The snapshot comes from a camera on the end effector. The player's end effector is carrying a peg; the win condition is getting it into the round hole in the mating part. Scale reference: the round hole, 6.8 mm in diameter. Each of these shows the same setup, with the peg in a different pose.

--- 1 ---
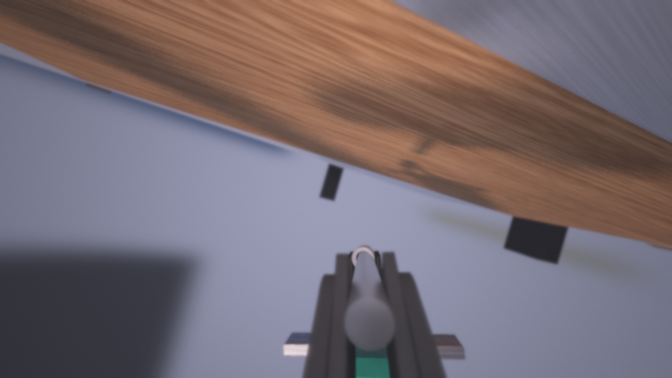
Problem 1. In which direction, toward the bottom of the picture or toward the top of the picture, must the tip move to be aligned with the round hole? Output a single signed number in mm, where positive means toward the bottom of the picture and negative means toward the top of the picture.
0.6

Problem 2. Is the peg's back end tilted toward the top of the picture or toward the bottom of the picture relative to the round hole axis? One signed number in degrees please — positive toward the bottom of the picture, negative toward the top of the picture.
2.5

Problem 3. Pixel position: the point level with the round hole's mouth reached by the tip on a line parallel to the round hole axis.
x=366, y=256

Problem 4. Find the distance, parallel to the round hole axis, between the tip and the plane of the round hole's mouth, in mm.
Hard to tell from nearly end-on: roughly 19 to 32 mm. A look from the side would help.

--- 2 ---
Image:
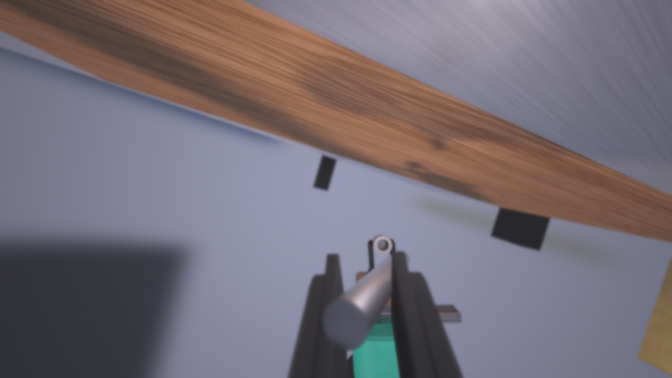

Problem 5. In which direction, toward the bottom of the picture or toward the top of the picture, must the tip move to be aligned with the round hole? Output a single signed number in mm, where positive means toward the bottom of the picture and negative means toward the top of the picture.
-1.2

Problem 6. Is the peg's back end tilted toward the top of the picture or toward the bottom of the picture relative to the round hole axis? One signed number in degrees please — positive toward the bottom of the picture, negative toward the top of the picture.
1.6

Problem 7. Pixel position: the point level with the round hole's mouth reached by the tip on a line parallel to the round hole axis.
x=385, y=247

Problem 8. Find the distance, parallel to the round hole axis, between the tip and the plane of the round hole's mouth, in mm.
Hard to tell from nearly end-on: roughly 48 to 64 mm. A look from the side would help.

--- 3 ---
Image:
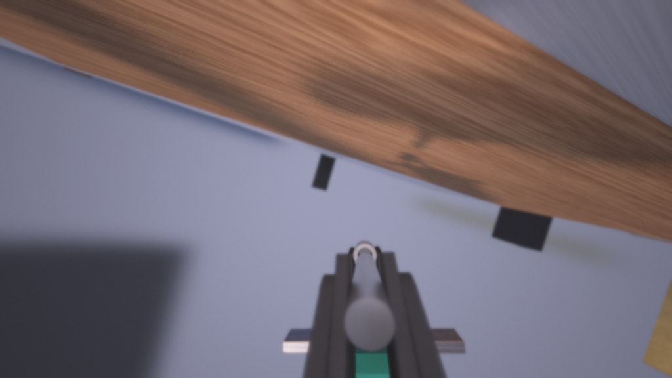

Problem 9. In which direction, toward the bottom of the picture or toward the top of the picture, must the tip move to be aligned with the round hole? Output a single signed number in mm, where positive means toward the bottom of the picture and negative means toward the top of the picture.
0.0

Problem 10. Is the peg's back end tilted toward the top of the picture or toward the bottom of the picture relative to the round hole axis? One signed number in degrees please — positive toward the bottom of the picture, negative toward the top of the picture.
0.0

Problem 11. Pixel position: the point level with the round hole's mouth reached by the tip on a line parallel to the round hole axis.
x=365, y=255

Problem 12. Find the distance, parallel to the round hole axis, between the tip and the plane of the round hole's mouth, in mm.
Hard to tell from nearly end-on: roughly 16 to 29 mm. A look from the side would help.

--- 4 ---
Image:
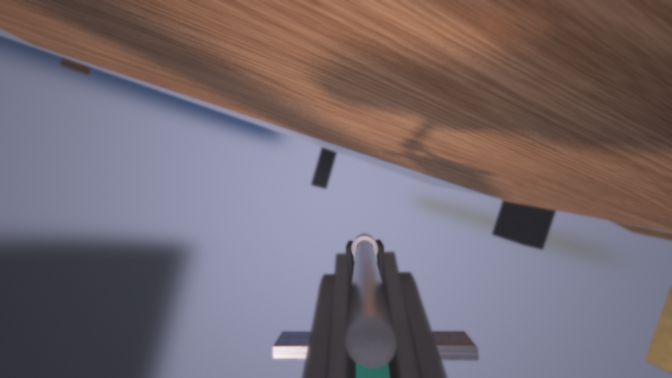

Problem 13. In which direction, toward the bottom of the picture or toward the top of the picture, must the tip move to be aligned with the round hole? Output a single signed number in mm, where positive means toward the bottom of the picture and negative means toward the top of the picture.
0.0

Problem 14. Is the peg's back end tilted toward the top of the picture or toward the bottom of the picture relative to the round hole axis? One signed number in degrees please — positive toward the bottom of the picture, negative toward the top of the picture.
5.7

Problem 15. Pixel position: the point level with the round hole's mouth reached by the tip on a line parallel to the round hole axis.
x=364, y=248

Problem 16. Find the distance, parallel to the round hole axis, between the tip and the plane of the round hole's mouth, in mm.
Hard to tell from nearly end-on: roughly 3 to 14 mm. A look from the side would help.

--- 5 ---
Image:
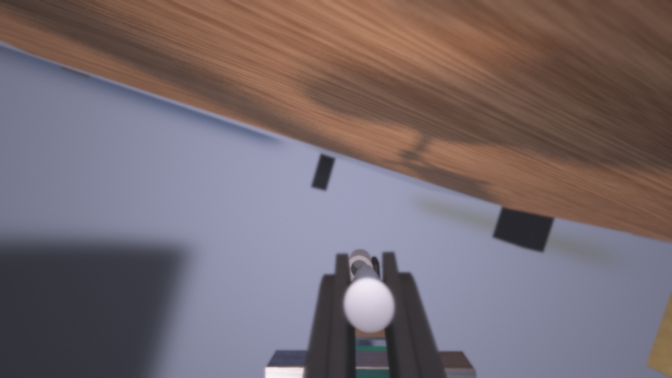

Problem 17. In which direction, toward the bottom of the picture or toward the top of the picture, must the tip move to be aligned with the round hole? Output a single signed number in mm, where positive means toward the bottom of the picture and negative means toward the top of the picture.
-0.5

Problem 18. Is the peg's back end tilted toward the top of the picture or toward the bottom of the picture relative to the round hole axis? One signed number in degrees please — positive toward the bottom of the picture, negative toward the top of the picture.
-6.2

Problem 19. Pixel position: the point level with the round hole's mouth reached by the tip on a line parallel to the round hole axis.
x=365, y=270

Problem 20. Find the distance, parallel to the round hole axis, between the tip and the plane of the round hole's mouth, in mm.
Hard to tell from nearly end-on: roughly 1 to 12 mm. A look from the side would help.
